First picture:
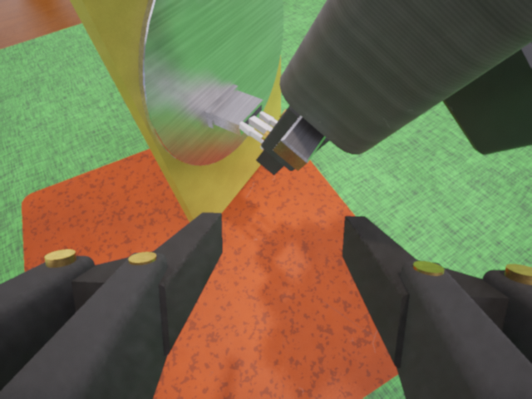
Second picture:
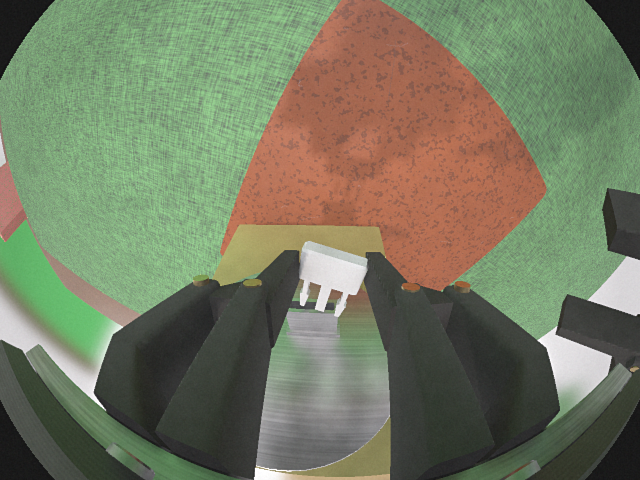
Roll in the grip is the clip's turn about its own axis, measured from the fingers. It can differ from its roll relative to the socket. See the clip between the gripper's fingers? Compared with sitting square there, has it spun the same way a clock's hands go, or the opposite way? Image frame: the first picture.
It has spun the same way as a clock's hands, by 12°.

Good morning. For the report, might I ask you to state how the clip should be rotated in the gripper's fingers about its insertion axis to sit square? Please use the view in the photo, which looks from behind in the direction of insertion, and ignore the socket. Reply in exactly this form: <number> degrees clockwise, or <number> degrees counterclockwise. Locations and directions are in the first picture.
12 degrees counterclockwise

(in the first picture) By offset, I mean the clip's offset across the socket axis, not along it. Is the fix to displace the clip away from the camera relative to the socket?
Yes

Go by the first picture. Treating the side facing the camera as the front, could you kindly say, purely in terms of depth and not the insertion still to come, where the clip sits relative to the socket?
In front of it

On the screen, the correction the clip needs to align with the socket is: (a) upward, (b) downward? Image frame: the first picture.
(a) upward

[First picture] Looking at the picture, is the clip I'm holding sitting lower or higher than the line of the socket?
lower

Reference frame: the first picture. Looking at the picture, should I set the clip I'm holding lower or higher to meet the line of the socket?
higher

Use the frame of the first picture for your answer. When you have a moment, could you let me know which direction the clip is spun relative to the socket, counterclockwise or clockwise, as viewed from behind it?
Clockwise

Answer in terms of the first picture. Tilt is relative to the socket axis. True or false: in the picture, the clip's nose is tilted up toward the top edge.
True

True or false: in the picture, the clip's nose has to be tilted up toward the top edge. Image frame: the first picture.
False

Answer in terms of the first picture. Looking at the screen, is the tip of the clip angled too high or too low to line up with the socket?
Too high

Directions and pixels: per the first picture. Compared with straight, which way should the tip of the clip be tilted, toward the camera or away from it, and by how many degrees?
Toward the camera, 5°

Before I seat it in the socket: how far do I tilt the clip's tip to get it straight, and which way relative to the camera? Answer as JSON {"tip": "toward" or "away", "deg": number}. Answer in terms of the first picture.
{"tip": "toward", "deg": 5}

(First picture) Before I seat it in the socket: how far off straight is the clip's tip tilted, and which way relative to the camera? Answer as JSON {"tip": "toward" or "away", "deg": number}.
{"tip": "away", "deg": 5}
